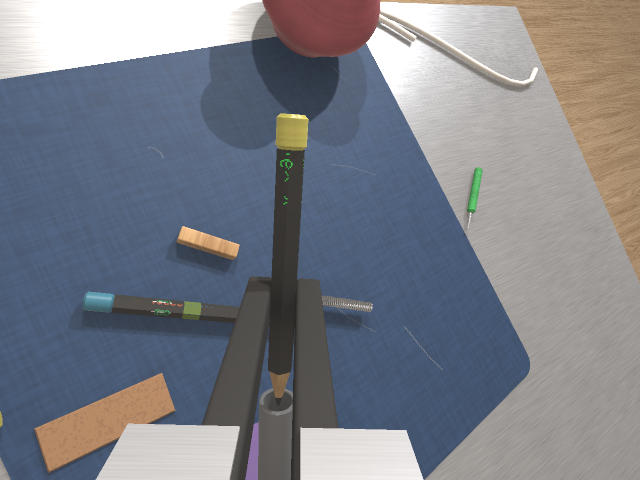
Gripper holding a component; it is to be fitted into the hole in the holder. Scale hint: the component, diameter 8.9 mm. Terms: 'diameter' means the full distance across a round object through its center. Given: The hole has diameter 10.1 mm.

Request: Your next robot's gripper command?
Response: Tilt the component's tail end 5° closer to the camera, pivoting on its leading end. Shift the component 3.5 mm farther from the camera. Then slide it straight in.
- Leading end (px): (278, 404)
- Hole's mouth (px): (278, 400)
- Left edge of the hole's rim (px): (263, 400)
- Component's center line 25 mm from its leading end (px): (281, 339)
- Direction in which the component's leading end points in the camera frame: [-0.07, 0.96, 0.27]
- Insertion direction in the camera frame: [-0.07, 0.93, 0.36]
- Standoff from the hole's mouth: 1.2 mm
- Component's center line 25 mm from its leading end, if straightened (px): (280, 343)
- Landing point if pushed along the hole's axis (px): (278, 407)
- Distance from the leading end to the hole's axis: 3.6 mm
